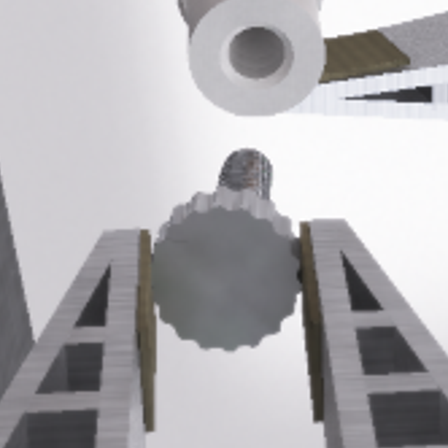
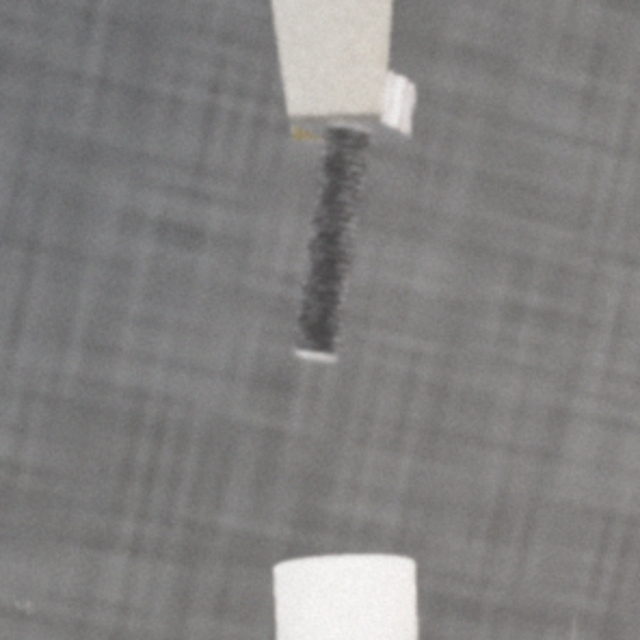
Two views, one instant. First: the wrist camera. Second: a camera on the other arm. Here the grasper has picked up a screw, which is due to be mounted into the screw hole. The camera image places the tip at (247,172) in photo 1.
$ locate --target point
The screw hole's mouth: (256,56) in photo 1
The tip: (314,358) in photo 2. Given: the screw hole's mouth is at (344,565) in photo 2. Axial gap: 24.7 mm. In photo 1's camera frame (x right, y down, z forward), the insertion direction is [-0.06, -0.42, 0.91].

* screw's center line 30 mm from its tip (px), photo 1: (226,267)
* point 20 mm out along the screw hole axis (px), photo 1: (264,131)
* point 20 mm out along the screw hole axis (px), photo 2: (337,397)
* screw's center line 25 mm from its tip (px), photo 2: (346,151)
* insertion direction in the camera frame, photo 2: [0.04, 0.99, 0.11]
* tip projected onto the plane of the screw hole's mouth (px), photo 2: (323,563)
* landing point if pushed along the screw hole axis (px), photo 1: (240,76)
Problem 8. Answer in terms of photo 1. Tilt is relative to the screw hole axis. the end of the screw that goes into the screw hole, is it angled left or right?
right
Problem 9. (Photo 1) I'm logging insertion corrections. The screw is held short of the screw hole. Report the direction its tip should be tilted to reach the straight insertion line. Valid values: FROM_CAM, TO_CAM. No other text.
TO_CAM
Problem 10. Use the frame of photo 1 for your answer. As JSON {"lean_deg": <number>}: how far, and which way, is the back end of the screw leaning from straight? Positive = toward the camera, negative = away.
{"lean_deg": 11}
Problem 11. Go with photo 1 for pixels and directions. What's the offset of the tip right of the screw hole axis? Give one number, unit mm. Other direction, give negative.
-2.2
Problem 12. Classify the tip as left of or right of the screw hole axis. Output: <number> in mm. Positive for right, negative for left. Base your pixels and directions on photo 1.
-2.2
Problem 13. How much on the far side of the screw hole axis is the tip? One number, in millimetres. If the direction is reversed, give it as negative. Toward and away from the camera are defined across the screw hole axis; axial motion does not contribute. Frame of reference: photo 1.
2.5
